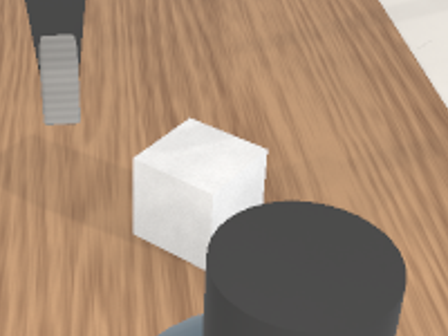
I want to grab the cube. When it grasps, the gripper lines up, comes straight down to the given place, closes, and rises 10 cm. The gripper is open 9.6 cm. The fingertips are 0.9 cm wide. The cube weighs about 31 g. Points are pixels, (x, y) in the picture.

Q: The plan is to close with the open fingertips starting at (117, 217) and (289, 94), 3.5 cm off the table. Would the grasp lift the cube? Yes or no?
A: No
